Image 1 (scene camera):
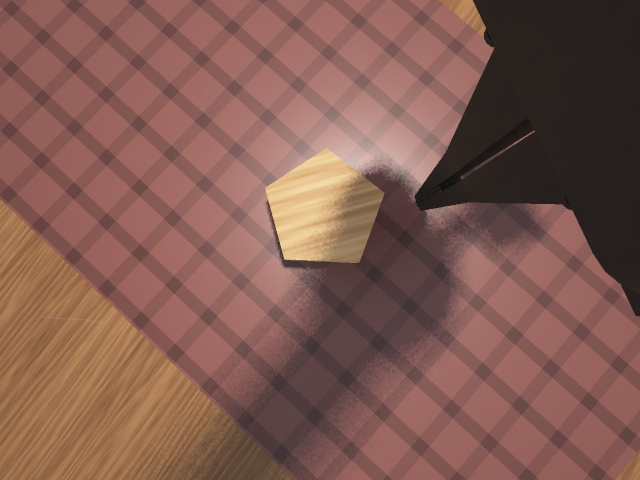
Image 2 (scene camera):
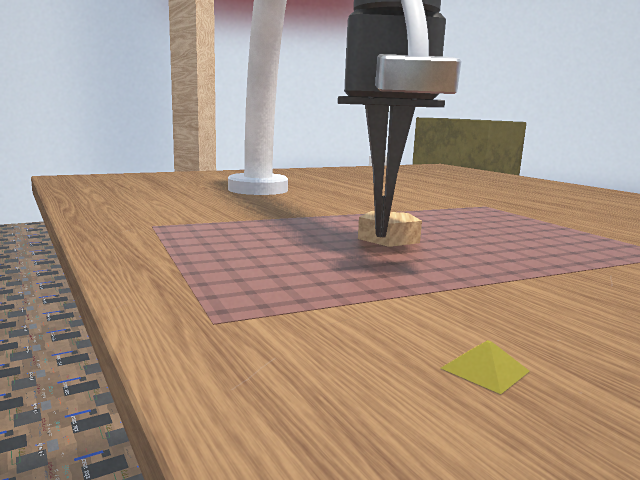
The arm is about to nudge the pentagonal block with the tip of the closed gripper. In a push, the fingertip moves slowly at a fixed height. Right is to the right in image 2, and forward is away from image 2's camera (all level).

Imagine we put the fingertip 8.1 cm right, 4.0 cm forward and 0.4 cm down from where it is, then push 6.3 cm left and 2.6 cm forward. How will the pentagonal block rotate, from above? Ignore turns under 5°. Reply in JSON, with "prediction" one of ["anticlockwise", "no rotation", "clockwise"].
{"prediction": "anticlockwise"}
